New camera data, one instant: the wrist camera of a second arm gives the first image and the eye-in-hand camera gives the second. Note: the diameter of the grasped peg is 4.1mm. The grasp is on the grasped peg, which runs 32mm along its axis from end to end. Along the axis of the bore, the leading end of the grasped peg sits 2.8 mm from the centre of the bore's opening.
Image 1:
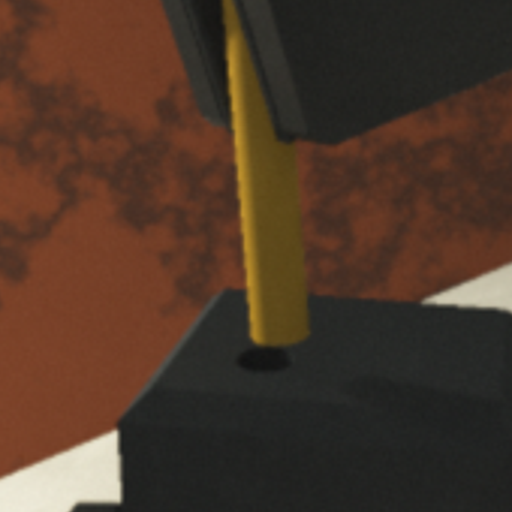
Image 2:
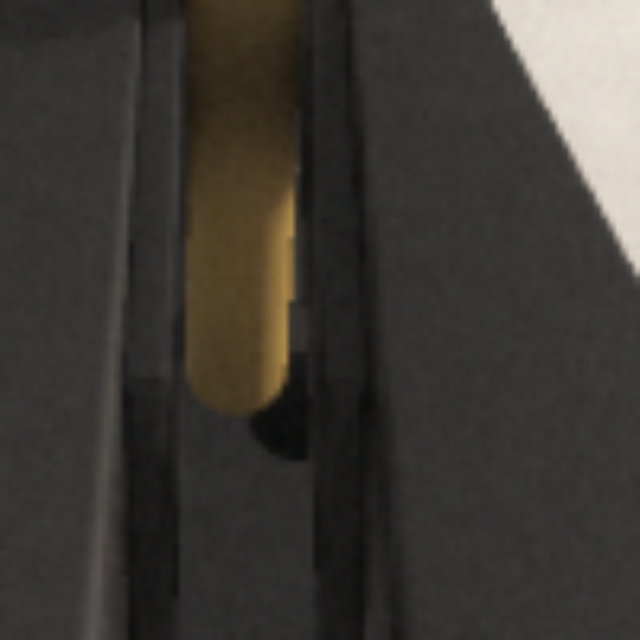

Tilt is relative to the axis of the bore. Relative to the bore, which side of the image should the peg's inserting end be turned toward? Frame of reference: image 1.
Left
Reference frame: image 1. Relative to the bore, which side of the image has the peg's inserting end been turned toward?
Right
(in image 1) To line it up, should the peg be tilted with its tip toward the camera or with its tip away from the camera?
Tilt it 4° with its tip away from the camera.
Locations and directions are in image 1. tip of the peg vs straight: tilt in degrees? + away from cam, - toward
-4°
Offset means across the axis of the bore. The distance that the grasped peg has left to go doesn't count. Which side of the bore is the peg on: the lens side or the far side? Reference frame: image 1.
the lens side
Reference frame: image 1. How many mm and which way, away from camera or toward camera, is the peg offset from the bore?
2.1 mm toward the camera.
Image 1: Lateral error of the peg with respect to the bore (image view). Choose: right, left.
Right
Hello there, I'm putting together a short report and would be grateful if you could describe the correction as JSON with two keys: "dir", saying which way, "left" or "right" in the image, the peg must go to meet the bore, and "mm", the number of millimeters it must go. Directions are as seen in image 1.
{"dir": "left", "mm": 1.1}
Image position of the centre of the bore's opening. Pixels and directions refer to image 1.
(265, 359)
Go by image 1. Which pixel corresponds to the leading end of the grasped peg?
(280, 334)
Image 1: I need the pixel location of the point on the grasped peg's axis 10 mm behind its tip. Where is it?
(269, 197)
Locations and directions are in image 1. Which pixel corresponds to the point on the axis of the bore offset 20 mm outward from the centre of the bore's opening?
(262, 90)
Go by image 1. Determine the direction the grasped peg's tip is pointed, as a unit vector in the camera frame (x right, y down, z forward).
[0.06, 0.97, 0.22]
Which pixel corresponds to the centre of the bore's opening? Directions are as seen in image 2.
(297, 405)
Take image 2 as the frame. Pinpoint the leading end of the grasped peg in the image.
(236, 362)
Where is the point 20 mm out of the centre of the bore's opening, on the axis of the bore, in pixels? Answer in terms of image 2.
(262, 130)
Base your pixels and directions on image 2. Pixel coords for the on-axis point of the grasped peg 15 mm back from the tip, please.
(241, 150)
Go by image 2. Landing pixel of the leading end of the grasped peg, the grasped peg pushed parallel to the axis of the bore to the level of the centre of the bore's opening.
(241, 397)
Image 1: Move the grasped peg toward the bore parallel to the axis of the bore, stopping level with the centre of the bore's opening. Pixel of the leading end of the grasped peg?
(281, 371)
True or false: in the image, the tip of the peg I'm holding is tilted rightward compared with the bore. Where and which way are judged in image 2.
False
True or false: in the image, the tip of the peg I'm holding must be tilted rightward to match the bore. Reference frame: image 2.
True
